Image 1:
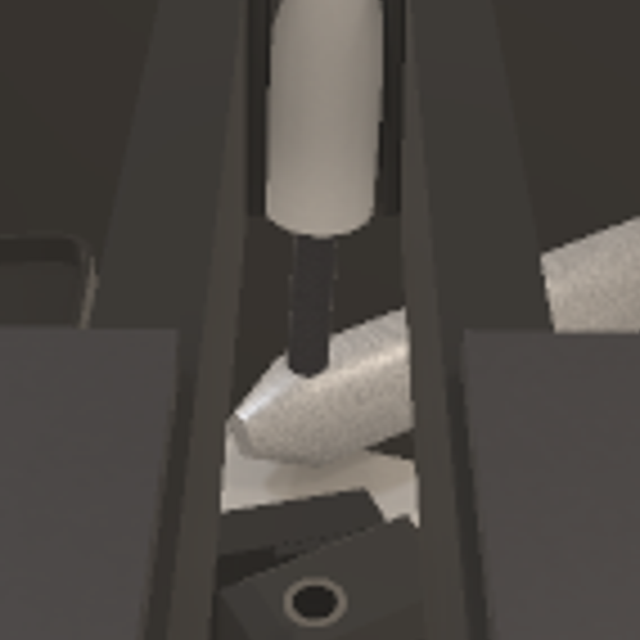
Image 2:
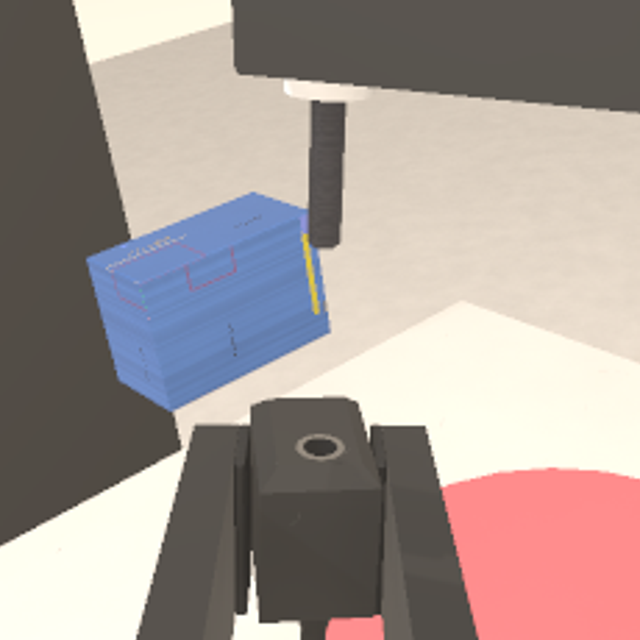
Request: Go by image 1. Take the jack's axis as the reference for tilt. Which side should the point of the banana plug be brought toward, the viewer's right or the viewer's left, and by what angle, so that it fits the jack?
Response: The viewer's right, 3°

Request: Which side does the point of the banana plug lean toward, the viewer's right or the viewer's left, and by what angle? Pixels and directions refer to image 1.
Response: The viewer's left, 3°

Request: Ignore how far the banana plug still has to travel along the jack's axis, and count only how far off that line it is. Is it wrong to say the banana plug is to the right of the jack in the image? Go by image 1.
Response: Yes

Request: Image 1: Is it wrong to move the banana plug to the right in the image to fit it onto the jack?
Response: No

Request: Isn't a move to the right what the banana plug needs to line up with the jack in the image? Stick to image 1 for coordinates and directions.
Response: Yes
